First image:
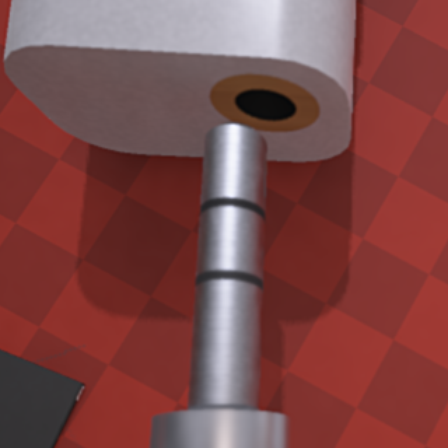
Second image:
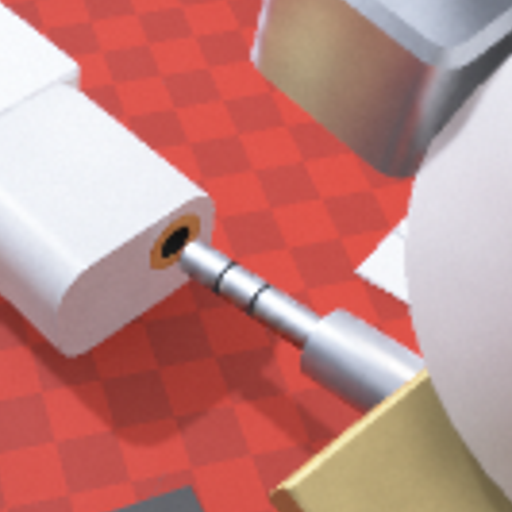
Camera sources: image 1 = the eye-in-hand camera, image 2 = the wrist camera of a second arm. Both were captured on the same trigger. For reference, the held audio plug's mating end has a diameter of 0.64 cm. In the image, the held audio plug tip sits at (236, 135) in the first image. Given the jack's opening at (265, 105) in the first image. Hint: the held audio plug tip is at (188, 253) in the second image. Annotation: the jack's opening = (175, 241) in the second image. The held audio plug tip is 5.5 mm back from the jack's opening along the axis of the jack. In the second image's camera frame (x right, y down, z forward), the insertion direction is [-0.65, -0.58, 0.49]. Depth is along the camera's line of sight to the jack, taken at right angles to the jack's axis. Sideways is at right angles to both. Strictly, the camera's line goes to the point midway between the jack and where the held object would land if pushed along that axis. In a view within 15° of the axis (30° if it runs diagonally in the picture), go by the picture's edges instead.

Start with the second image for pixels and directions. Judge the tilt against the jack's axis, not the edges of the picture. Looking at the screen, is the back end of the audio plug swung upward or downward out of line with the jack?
upward

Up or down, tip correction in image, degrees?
Up 6°

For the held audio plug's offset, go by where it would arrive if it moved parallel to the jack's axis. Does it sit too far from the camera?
No.

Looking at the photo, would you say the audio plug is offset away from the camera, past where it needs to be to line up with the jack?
No

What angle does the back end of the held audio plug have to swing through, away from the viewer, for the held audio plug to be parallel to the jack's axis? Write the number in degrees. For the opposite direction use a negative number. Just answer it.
5

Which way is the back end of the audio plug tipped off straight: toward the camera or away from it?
The back end is tipped toward the camera.
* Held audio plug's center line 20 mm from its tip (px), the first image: (228, 315)
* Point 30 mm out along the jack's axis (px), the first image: (249, 369)
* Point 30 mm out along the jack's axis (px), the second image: (299, 346)
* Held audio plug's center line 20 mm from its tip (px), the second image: (276, 311)
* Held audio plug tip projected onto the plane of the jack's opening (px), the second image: (166, 235)
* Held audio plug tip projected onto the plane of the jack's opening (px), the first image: (240, 87)

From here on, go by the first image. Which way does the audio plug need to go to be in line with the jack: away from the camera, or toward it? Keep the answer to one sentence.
It needs to go away from the camera.
